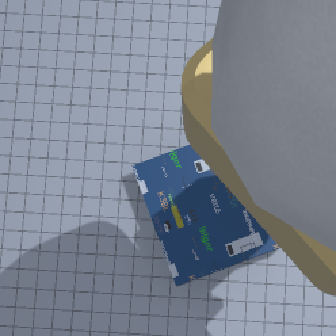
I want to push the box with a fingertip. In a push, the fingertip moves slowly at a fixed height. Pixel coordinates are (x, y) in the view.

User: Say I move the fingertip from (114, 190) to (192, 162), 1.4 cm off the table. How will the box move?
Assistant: It slides, and turns clockwise by about 35° (seen from above).
